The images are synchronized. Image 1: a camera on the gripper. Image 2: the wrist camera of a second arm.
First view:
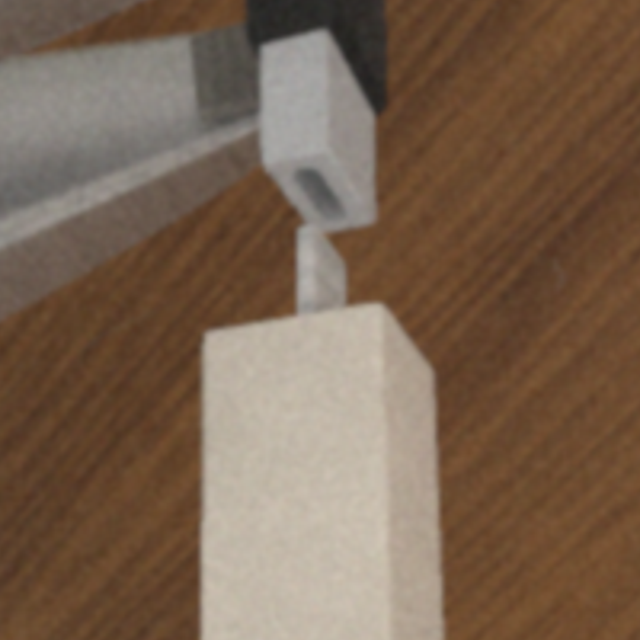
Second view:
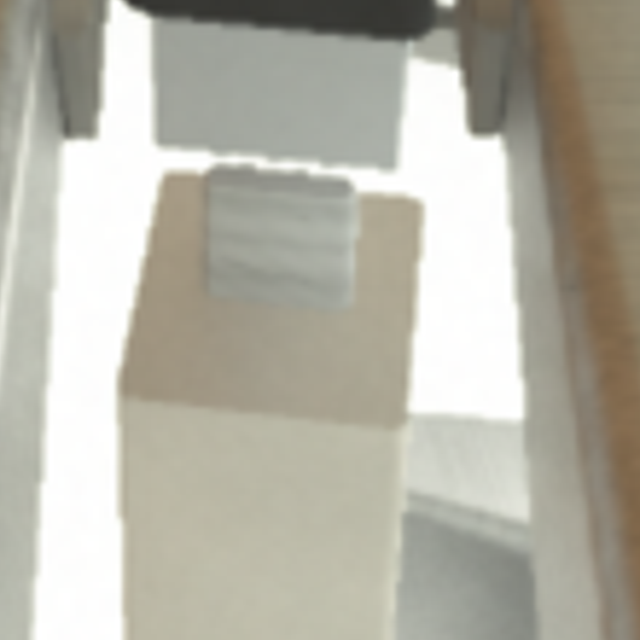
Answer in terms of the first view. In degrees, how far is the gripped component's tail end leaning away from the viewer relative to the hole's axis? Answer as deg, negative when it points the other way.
1
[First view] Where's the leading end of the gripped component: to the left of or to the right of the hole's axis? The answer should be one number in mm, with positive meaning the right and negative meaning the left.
0.0
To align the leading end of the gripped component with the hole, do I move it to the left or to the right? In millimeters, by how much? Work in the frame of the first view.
0.0 mm
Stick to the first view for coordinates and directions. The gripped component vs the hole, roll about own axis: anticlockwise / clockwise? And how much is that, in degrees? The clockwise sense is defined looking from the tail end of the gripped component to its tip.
0°
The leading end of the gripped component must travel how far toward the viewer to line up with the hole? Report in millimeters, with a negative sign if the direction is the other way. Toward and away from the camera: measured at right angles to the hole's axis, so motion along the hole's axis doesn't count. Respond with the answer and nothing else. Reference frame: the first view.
0.1
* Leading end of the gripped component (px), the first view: [321, 247]
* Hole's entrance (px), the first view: [321, 195]
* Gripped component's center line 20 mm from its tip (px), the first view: [324, 440]
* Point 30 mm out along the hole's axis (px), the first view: [324, 484]
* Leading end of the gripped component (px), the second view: [280, 179]
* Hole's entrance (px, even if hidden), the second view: [282, 120]
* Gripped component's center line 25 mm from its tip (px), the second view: [273, 414]
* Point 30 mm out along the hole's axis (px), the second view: [277, 410]
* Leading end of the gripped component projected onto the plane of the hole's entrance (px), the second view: [281, 120]
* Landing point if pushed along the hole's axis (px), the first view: [321, 196]
